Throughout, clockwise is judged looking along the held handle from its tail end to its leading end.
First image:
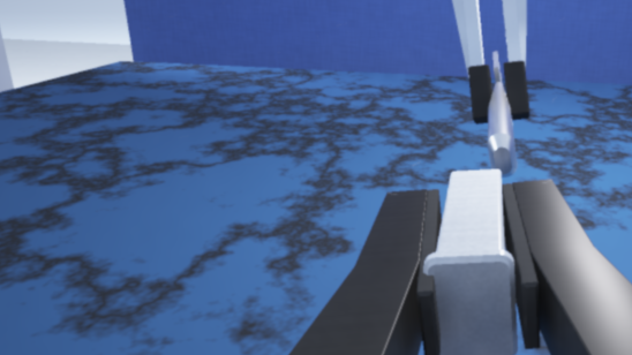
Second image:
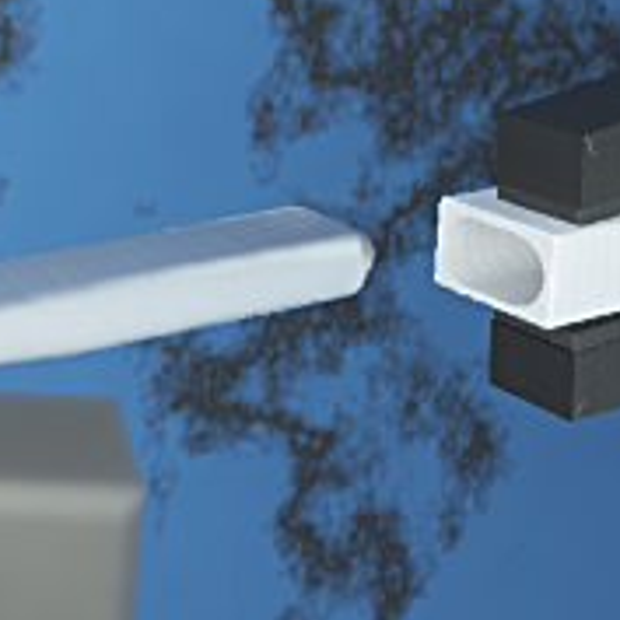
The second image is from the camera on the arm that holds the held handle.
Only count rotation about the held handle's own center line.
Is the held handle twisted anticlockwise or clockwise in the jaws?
Clockwise
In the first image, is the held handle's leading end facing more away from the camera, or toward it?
Toward
